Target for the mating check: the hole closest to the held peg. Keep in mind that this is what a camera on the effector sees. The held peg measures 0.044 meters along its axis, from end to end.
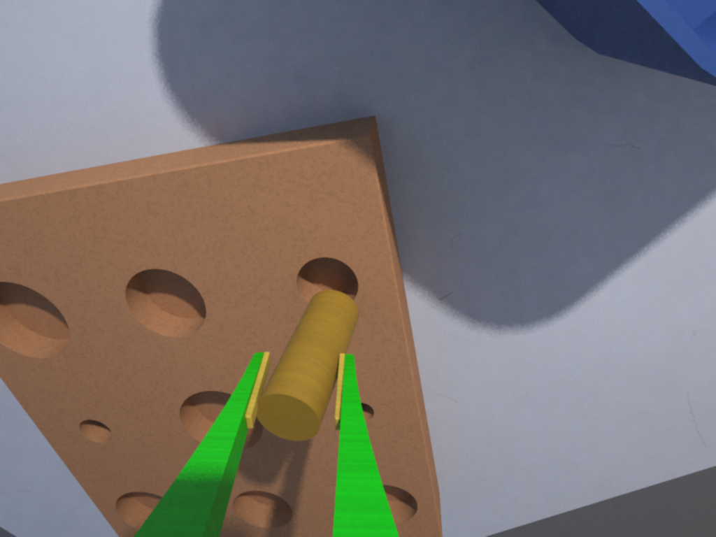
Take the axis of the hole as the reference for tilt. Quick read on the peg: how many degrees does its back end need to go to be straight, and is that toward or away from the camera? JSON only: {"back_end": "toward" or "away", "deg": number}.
{"back_end": "toward", "deg": 4}
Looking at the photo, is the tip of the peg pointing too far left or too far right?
It's pointing too far right.
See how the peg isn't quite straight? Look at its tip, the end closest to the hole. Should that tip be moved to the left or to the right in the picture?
Left
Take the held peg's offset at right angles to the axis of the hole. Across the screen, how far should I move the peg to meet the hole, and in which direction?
4 mm to the left
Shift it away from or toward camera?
Toward
